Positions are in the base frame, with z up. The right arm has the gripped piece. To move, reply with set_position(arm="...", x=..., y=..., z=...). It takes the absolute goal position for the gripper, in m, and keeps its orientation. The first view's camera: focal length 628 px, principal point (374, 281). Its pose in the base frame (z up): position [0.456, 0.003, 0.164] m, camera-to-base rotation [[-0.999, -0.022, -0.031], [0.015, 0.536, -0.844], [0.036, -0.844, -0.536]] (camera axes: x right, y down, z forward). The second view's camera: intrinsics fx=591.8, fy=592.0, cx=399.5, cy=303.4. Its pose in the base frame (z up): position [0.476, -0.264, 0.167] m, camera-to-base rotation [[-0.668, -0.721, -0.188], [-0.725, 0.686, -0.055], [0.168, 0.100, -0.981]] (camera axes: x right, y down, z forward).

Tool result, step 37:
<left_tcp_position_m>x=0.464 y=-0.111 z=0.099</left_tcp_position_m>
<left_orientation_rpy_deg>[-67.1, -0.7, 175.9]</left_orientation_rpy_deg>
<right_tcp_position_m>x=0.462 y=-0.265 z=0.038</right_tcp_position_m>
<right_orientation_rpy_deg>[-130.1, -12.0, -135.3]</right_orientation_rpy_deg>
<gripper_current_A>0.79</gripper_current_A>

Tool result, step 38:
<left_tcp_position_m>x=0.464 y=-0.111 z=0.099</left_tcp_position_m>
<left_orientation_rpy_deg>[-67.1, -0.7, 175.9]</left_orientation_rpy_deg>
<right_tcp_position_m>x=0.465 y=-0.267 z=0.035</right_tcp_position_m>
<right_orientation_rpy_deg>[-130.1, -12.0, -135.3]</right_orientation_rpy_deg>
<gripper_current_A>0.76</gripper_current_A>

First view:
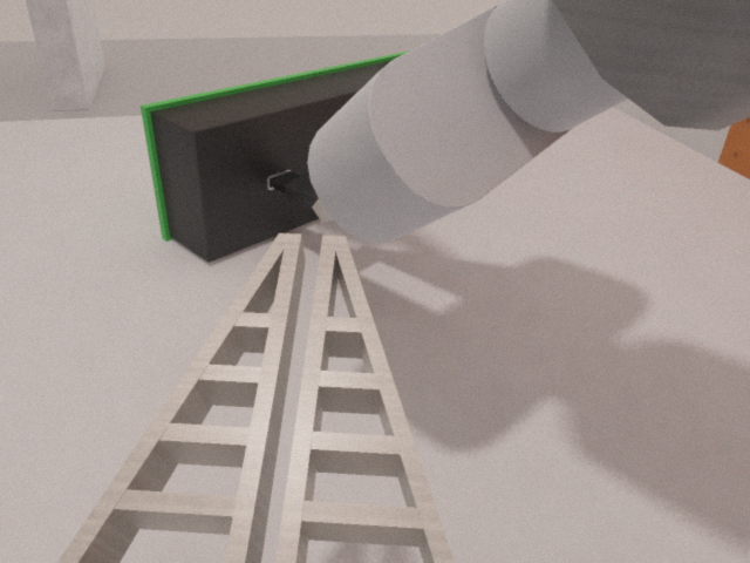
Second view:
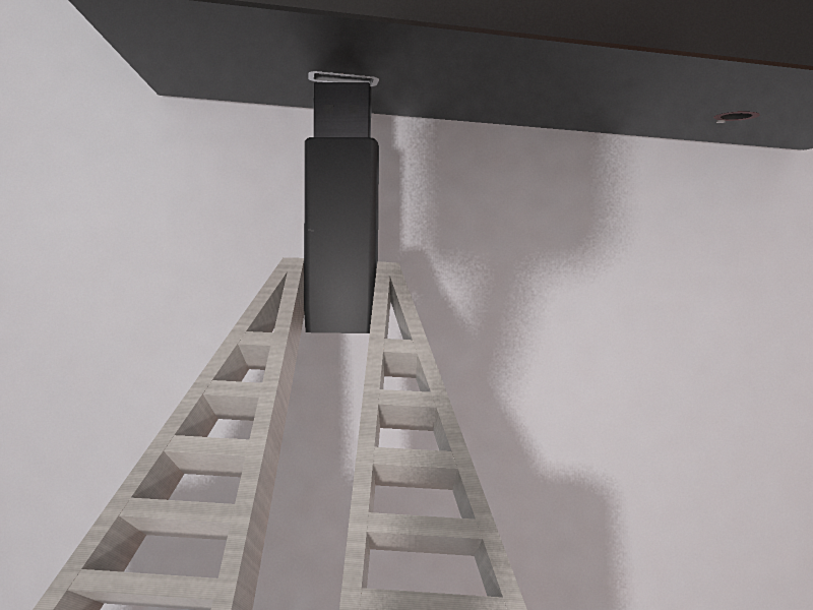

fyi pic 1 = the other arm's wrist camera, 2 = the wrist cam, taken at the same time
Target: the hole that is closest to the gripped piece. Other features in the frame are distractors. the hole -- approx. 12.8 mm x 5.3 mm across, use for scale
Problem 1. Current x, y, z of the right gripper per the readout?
x=0.465 y=-0.267 z=0.035

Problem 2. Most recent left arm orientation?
[-67.1, -0.7, 175.9]

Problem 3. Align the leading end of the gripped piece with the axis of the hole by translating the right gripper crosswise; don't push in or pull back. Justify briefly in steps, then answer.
Now at x=0.465 y=-0.267 z=0.035
Move by x=0.000 y=0.000 z=-0.001
x: 0.465 + 0.000 = 0.465
y: -0.267 + 0.000 = -0.267
z: 0.035 - 0.001 = 0.034
Answer: set_position(arm="right", x=0.465, y=-0.267, z=0.034)
